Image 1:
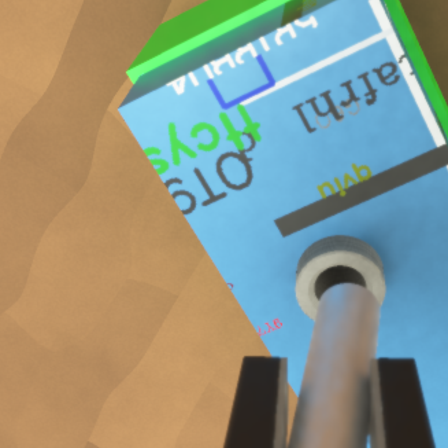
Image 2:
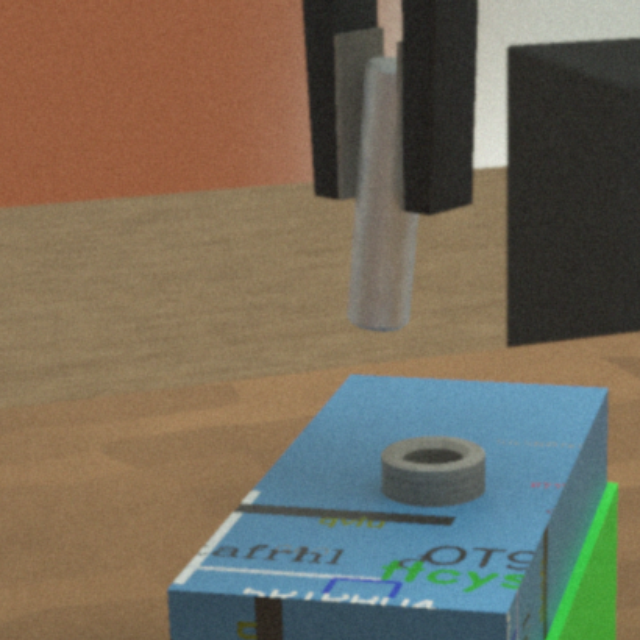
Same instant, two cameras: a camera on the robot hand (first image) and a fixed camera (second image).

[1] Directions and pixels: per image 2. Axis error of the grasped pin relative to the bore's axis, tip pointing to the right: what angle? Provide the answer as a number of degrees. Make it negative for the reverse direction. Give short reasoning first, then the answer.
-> Tip at (377, 322)
30 mm back along its center line: (392, 137)
If it were straight, that would be at (373, 134)
The difference has a component of 19.1 px to the right
At about 6.52 px/mm, that's 19.1 / 6.52 = 2.9 mm
Its rear end leans asin(2.9 / 30) = 6° that way, so its tip points to the left
Answer: -6
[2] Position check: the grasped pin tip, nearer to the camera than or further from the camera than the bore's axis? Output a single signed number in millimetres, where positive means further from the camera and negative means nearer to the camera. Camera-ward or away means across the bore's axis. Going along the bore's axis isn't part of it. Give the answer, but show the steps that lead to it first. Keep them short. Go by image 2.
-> Image 2: tip at (377, 322), bore at (433, 451)
Image 1: tip at (349, 307), bore at (340, 291)
Let g be the gap along the axis, d the offset away from image 2's camera, and s the offset to the right in image 2
s ≈ -8.7 mm
In image 2 it looks 20.7 mm out along the axis: 0.94 g + 0.33 d = 20.7
In image 1 it looks 1.4 mm across the axis (right is positive): 0.61 d - 0.79 s = 1.4
Solving: g = 25.2 mm, d = -9.0 mm
Answer: -9.0
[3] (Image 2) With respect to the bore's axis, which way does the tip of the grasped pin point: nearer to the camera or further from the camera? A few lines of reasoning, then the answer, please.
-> Tip at (377, 322)
30 mm back along its center line: (392, 137)
If it were straight, that would be at (373, 134)
The difference has a component of 2.2 px nearer to the camera
At about 1.21 px/mm, that's 2.2 / 1.21 = 1.8 mm
Its rear end leans asin(1.8 / 30) = 3° that way, so its tip points further from the camera
Answer: Further
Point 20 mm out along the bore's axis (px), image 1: (342, 353)
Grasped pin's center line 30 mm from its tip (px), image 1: (329, 438)
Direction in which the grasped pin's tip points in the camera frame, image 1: [0.13, -0.43, 0.89]
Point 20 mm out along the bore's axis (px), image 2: (431, 336)
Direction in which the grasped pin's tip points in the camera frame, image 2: [-0.11, 0.92, 0.37]
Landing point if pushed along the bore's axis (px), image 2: (380, 471)
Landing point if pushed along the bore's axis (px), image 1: (346, 233)
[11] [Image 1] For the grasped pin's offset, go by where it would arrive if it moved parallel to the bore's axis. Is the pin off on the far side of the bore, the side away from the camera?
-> No
